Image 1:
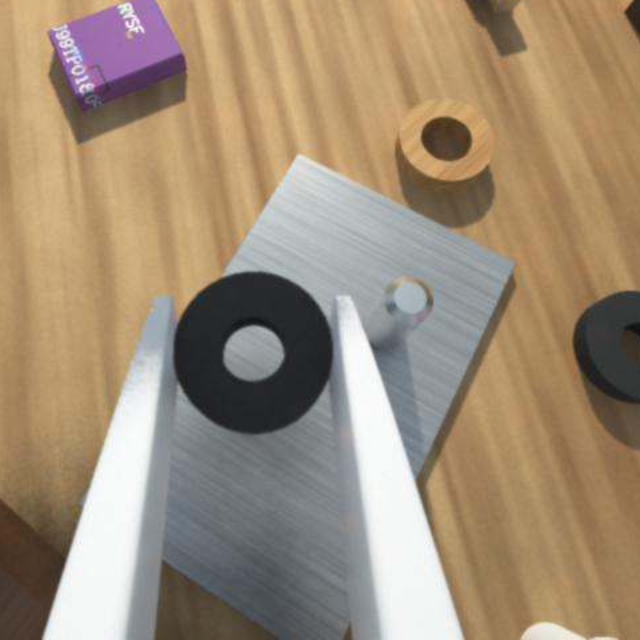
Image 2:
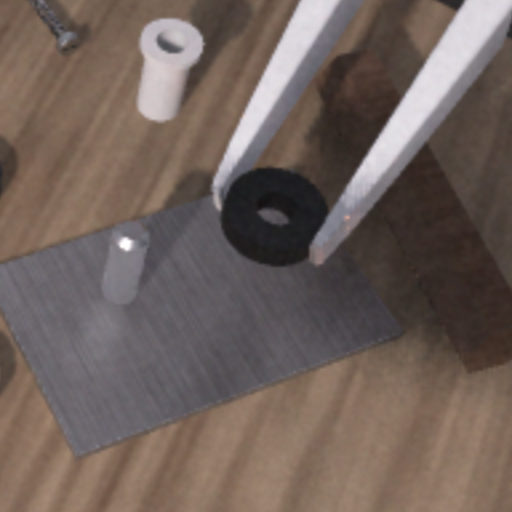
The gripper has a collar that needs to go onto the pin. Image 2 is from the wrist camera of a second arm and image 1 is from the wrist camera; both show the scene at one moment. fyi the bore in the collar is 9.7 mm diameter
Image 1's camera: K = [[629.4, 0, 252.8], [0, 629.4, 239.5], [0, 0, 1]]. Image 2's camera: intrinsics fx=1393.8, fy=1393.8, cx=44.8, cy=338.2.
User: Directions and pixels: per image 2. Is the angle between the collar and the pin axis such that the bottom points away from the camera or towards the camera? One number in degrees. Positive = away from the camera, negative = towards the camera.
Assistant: -0.5
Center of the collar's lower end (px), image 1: [253, 355]
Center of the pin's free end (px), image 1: [410, 297]
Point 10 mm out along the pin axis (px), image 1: [423, 281]
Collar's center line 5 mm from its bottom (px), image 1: [253, 350]
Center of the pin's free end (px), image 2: [131, 230]
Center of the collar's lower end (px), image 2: [270, 225]
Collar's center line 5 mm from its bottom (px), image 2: [275, 212]
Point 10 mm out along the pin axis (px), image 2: [137, 205]
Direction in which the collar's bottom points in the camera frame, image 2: [-0.09, 0.53, 0.84]
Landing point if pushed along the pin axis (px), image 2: [259, 256]
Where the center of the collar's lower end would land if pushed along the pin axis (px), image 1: [254, 368]
